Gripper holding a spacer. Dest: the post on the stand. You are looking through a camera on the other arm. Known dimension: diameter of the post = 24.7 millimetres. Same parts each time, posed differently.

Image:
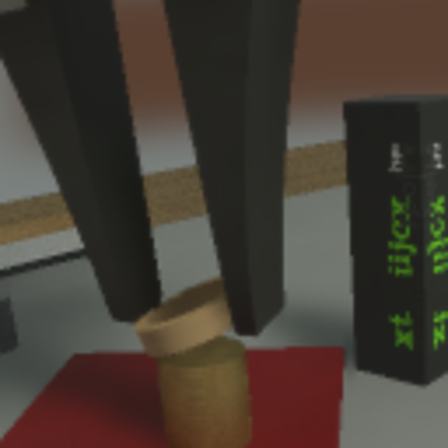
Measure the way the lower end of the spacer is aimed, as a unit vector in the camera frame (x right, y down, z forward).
[0.41, 0.87, 0.27]

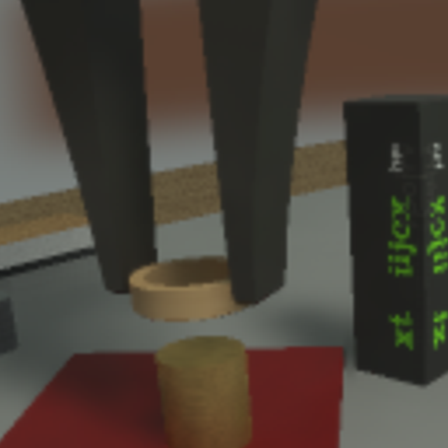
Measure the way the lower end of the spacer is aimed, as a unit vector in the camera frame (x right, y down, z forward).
[0.08, 0.94, 0.32]

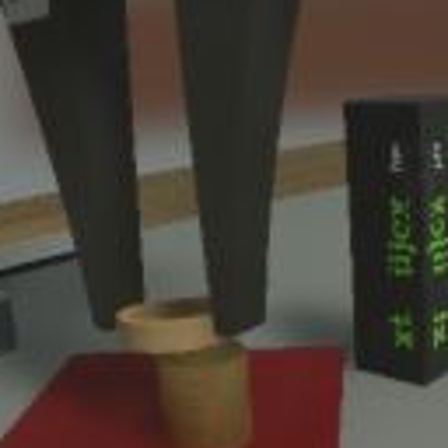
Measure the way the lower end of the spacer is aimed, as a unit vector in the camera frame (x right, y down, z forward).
[0.08, 0.97, 0.22]

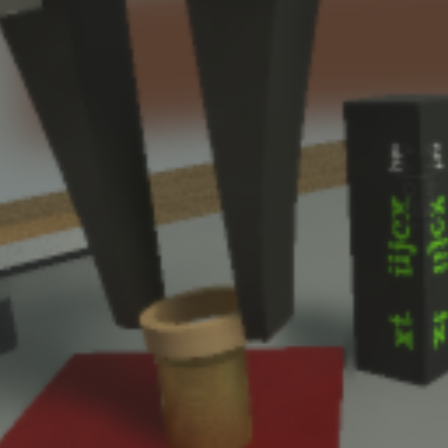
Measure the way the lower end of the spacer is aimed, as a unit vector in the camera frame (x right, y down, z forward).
[0.18, 0.93, 0.34]

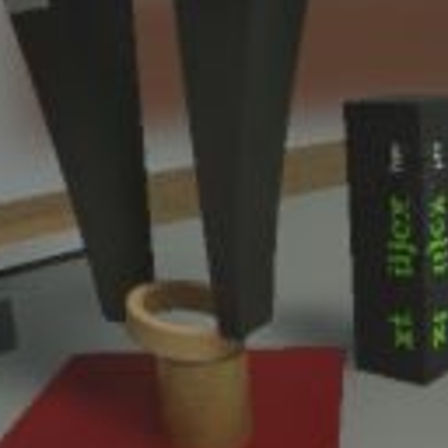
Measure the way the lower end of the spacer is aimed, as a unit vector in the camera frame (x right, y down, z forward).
[-0.13, 0.89, 0.44]

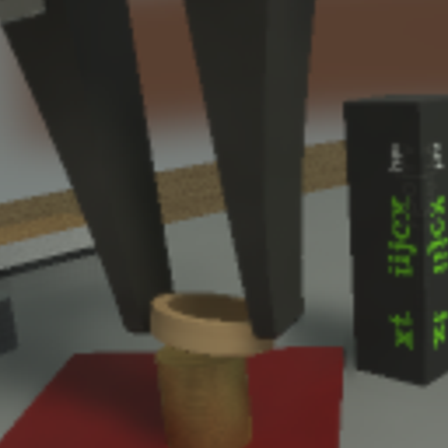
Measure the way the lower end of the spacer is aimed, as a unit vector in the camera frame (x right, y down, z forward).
[-0.11, 0.96, 0.26]

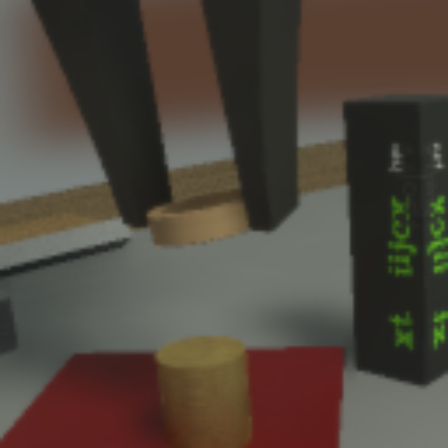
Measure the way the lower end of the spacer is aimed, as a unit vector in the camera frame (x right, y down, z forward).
[0.21, 0.93, 0.29]

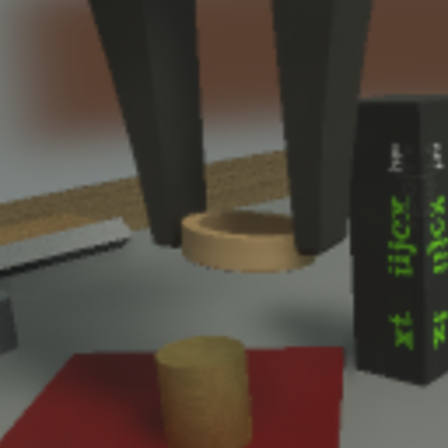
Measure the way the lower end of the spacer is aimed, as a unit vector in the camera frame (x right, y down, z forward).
[-0.05, 0.95, 0.32]
